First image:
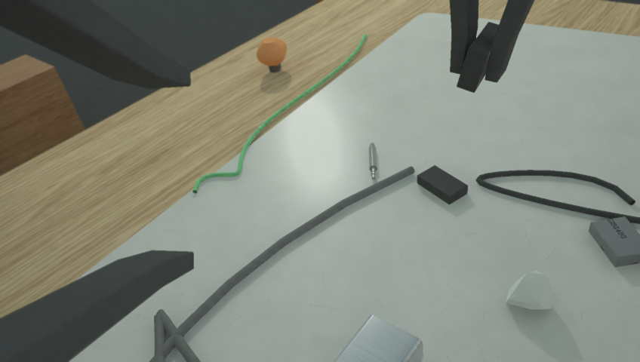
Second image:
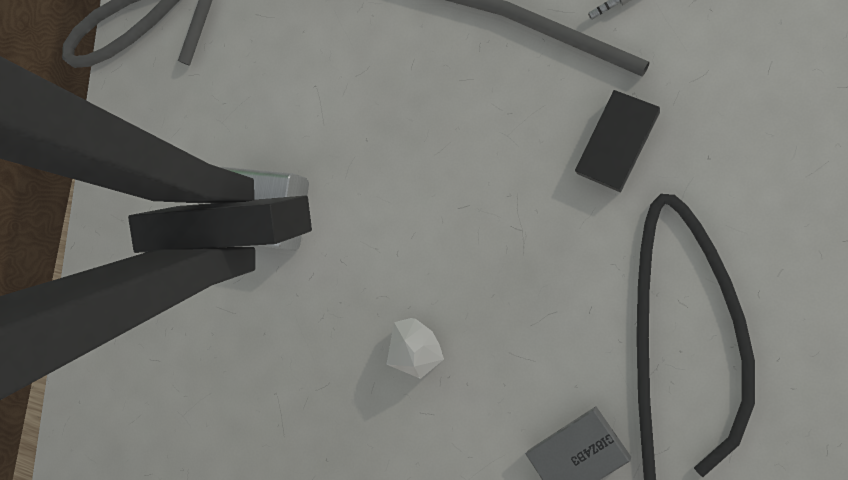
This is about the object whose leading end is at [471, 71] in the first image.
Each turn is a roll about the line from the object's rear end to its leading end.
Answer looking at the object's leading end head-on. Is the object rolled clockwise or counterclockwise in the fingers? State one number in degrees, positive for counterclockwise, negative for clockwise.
-8
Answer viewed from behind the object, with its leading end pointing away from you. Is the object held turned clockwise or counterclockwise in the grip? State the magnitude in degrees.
Counterclockwise, 8 degrees
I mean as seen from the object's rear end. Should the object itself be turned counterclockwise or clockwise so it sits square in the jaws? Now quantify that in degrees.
Clockwise, 8 degrees
